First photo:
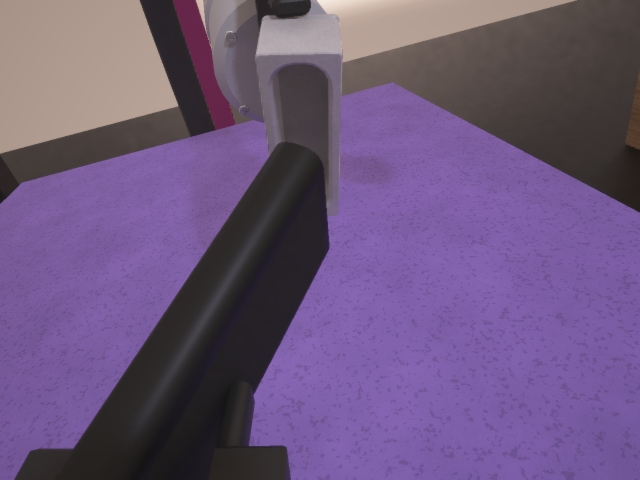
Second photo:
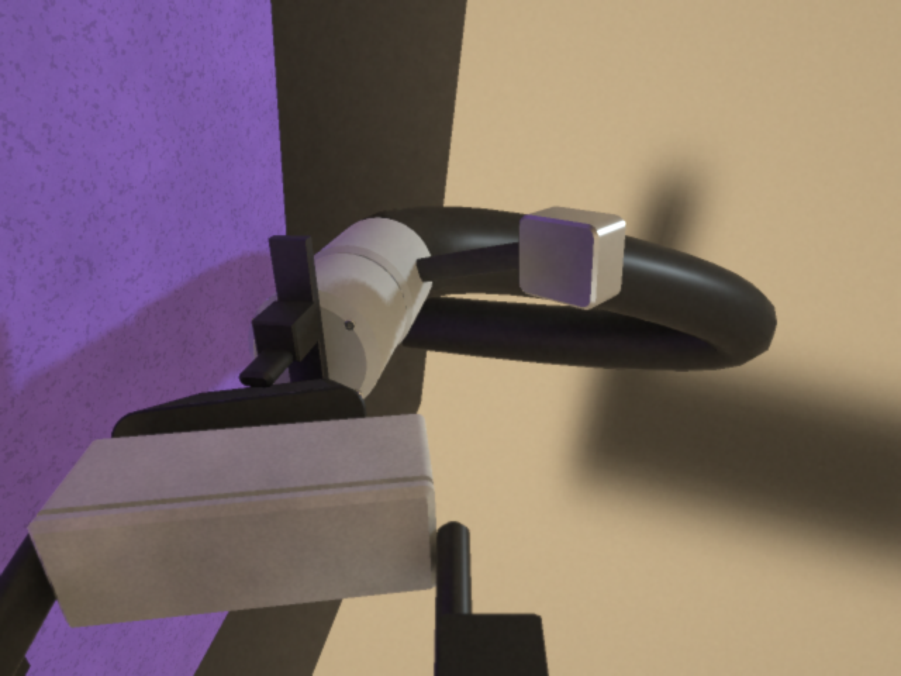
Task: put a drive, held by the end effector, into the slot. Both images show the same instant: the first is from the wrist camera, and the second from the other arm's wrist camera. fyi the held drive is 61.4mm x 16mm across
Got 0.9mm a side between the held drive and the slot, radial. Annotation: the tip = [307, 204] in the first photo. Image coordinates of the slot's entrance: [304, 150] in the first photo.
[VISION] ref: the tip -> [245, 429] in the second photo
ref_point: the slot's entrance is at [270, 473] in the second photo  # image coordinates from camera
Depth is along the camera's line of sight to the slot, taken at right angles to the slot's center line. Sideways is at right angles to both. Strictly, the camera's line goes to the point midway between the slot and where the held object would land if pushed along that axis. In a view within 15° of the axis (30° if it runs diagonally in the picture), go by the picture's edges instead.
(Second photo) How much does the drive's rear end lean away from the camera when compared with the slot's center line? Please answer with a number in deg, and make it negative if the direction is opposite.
+28
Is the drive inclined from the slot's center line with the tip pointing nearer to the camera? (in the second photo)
yes
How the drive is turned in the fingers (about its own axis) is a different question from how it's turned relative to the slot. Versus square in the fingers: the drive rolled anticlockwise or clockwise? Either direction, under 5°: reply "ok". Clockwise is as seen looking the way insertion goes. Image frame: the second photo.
ok
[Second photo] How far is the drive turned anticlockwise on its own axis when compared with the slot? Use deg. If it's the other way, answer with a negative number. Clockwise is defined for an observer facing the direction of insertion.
0
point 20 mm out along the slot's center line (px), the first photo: [303, 189]
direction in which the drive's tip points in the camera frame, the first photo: [0.43, -0.80, 0.43]
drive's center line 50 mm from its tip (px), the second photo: [258, 413]
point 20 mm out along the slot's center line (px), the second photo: [282, 425]
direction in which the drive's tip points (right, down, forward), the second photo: [0.25, -0.04, -0.97]
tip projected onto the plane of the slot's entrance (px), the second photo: [229, 474]
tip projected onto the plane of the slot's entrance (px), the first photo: [307, 169]
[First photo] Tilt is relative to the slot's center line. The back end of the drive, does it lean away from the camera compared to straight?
Yes
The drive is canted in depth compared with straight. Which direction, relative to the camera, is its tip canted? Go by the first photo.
Toward the camera
